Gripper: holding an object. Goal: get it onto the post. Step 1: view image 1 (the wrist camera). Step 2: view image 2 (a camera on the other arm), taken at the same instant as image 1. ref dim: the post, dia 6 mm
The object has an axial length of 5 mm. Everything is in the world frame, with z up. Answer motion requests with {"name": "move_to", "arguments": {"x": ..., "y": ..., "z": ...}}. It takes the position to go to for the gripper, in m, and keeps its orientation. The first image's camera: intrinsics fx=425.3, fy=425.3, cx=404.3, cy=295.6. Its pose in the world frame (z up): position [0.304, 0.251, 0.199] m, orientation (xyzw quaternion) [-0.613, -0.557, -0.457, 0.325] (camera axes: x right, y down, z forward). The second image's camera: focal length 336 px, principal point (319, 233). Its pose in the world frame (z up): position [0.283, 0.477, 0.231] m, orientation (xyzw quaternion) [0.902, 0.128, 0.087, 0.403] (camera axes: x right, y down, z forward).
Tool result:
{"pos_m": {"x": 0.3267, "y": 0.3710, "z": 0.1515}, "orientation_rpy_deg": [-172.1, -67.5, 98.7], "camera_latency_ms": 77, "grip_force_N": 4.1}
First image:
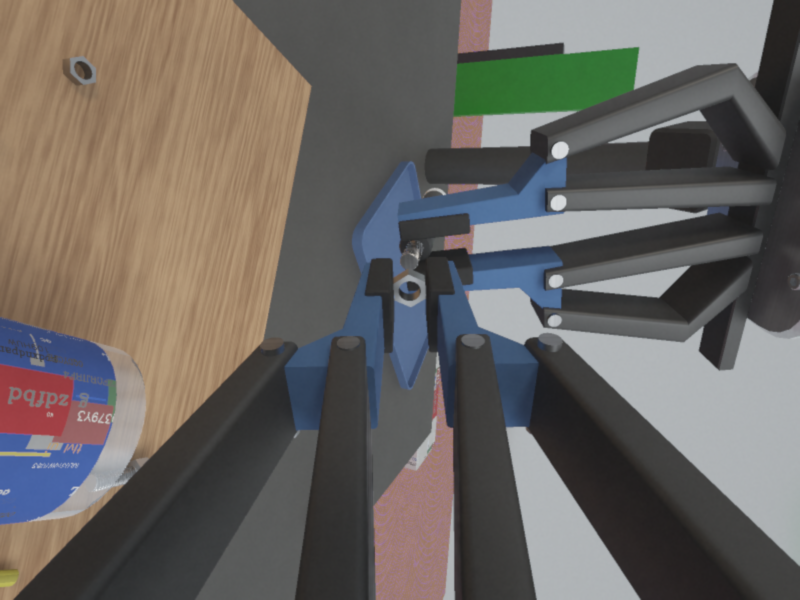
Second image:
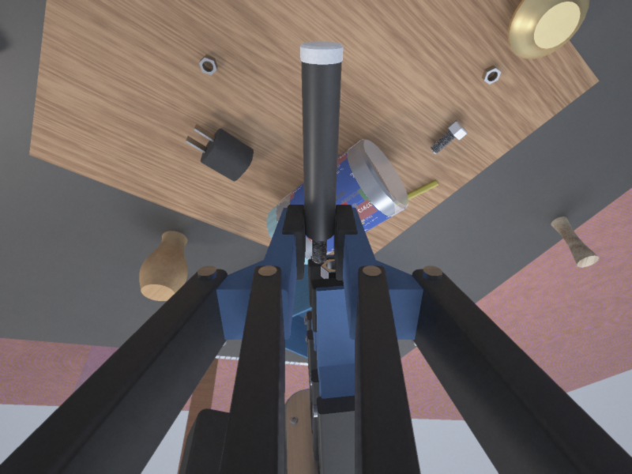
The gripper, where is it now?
{"x": 0.3267, "y": 0.3710, "z": 0.1515}
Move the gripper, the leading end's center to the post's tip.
{"name": "move_to", "arguments": {"x": 0.3200, "y": 0.3722, "z": 0.1505}}
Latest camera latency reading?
77 ms
